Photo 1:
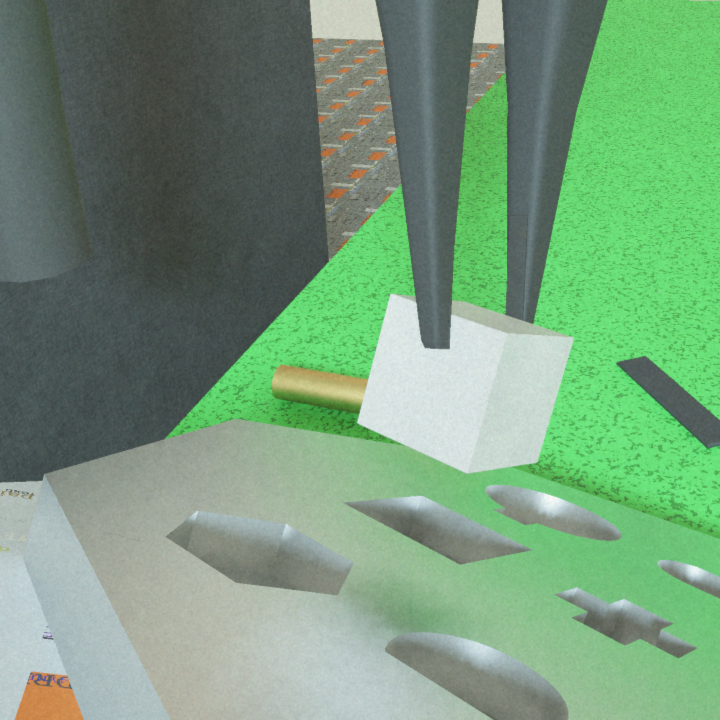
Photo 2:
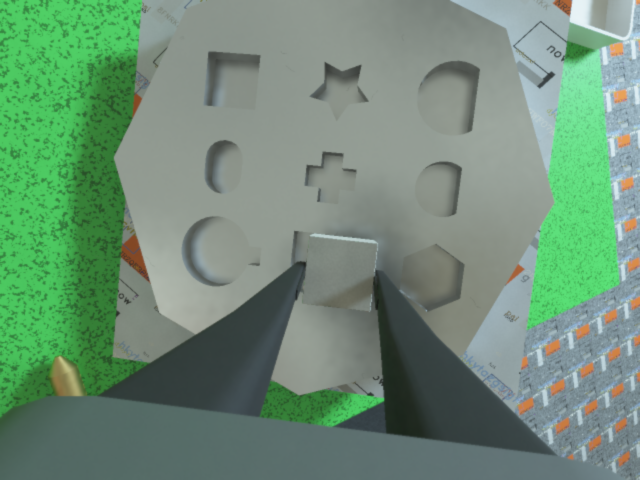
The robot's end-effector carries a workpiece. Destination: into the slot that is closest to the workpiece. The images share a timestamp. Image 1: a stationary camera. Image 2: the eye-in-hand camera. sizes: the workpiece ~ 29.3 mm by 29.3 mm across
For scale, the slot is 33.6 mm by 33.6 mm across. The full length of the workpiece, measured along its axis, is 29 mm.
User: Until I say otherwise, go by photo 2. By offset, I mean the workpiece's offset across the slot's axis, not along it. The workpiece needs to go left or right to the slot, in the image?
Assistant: Left

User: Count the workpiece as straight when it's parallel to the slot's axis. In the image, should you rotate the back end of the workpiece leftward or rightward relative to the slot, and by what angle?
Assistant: Leftward, 3°

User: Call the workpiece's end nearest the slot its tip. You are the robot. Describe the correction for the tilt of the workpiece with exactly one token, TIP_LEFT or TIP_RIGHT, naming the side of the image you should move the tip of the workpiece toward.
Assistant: TIP_RIGHT

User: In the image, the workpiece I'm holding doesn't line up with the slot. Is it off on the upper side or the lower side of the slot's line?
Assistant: upper
